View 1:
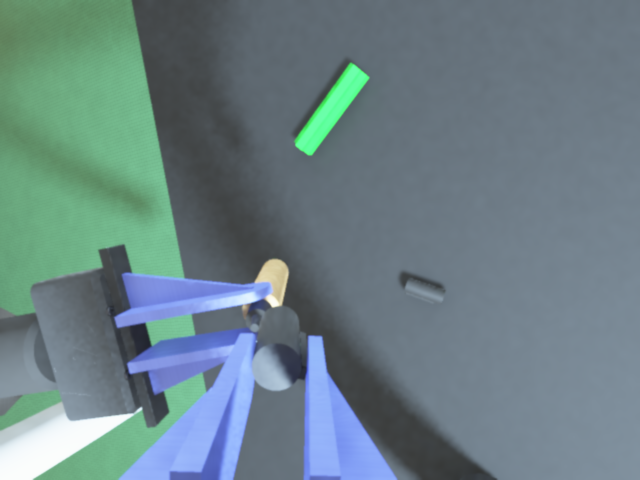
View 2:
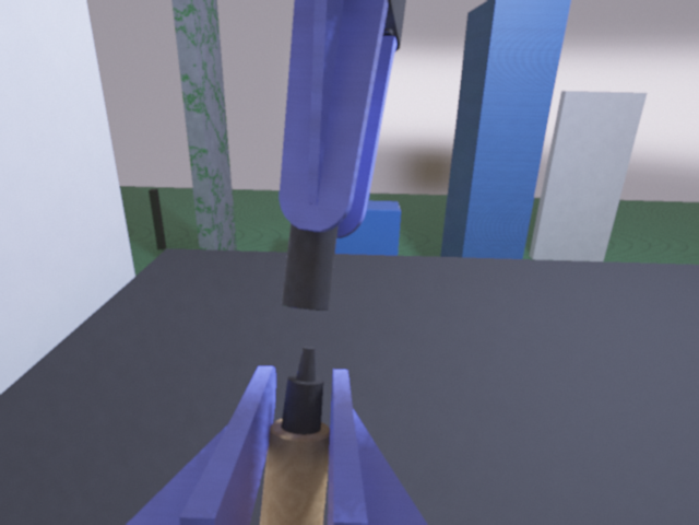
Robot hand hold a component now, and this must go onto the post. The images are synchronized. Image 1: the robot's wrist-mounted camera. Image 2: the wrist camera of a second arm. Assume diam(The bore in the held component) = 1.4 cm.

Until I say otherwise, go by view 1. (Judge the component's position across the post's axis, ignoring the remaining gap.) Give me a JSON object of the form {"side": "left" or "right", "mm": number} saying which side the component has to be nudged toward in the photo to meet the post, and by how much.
{"side": "left", "mm": 10.1}
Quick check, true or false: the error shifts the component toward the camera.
True
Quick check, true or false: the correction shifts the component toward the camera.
False
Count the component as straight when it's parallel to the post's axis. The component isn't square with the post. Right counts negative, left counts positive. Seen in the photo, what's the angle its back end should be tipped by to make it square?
2°
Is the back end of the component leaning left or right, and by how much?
Right, 2°
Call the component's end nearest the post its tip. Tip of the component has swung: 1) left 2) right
1
